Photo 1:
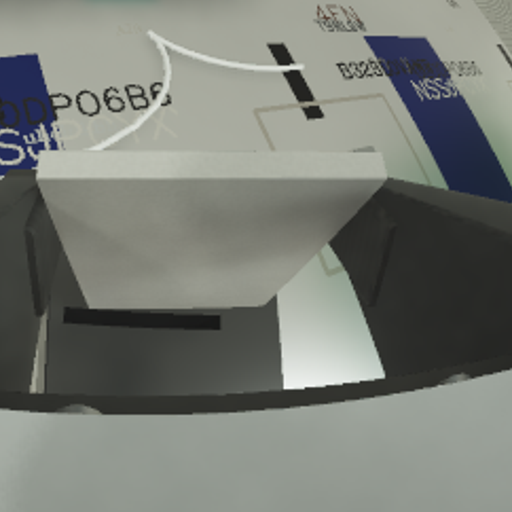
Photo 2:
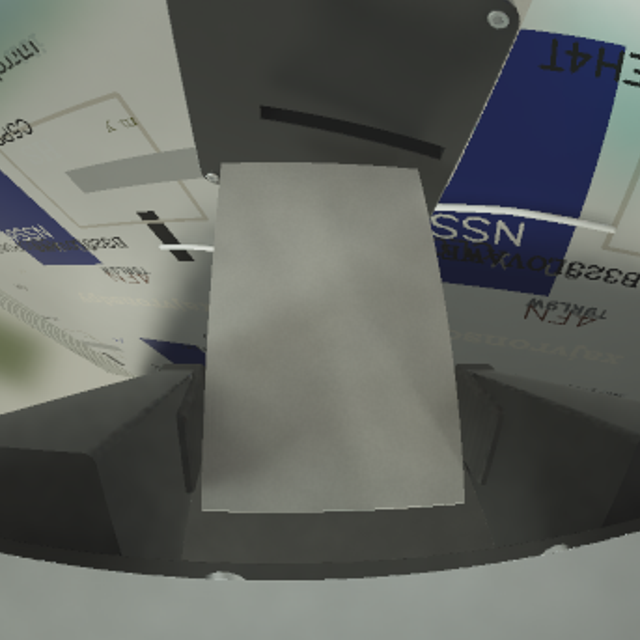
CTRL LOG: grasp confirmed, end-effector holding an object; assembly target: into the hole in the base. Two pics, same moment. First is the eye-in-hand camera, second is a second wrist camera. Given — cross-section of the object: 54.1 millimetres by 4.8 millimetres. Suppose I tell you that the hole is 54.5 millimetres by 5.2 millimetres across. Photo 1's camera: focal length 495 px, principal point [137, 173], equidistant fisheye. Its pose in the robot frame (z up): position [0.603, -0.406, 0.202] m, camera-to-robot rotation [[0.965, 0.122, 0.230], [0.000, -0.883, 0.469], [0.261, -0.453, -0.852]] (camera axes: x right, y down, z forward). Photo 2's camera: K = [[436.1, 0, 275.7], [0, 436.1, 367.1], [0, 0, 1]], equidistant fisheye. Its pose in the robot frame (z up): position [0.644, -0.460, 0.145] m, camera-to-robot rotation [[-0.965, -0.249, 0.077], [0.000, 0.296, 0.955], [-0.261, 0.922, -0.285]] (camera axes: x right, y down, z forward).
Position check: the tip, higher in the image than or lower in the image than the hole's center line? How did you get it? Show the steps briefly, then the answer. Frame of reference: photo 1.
Tip at [177, 301], hole at [145, 319]
Gap along the axis ≈ 15.6 mm
Pushed straight in, it lands at [161, 311]
Its miss has a component of 9.0 px up in the image
Scale that way ≈ 2.89 px/mm
Offset = 9.0 / 2.89 = 3.1 mm
Answer: Higher
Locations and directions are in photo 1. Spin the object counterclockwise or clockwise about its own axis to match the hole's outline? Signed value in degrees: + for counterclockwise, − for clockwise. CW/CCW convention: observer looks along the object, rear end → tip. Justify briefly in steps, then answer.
Across its tip, its midline runs from [89, 301] to [262, 298]
Matched to the hole, that would run from [89, 301] to [262, 298]
So it's rolled about 0°
Answer: 0
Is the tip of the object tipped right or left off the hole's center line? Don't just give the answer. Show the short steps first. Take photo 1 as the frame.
Tip at [177, 301]
50 mm back along its center line: [194, 248]
If it were straight, that would be at [252, 249]
The difference has a component of 54.4 px left
At about 4.17 px/mm, that's 54.4 / 4.17 = 13.0 mm
Its rear end leans asin(13.0 / 50) = 15° that way, so its tip points right
Answer: Right
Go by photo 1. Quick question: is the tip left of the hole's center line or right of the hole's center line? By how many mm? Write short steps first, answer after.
Tip at [177, 301], hole at [145, 319]
Gap along the axis ≈ 15.6 mm
Pushed straight in, it lands at [161, 311]
Its miss has a component of 16.2 px right
Scale that way ≈ 2.86 px/mm
Offset = 16.2 / 2.86 = 5.7 mm
Answer: 5.7 mm right
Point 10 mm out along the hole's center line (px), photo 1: [154, 313]
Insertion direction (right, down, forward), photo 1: [-0.26, 0.45, 0.85]
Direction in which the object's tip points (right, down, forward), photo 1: [0.00, 0.47, 0.88]
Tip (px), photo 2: [320, 168]
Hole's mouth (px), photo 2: [351, 129]
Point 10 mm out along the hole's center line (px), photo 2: [346, 151]
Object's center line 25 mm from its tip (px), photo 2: [326, 242]
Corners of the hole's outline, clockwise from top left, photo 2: [260, 106], [445, 148], [440, 160], [261, 119]
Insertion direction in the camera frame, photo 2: [0.26, -0.92, 0.29]
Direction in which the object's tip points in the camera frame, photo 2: [0.00, -0.95, 0.30]
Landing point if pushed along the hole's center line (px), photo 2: [331, 133]
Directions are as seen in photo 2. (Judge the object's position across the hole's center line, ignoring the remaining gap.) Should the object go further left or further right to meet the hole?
right
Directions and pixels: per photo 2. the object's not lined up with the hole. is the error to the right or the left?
to the left
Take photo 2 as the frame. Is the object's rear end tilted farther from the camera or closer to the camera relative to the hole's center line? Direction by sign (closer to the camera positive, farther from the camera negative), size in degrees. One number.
1
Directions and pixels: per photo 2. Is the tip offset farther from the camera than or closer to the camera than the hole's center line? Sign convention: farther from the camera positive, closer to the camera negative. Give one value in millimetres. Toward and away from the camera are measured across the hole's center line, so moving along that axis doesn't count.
3.6
